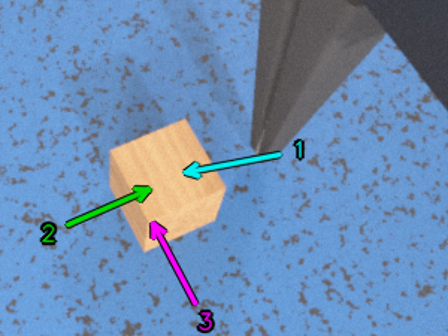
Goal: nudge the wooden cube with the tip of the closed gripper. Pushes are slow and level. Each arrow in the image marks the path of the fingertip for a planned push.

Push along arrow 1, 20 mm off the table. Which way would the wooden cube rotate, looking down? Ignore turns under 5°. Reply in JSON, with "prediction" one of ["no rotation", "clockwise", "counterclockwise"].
{"prediction": "no rotation"}
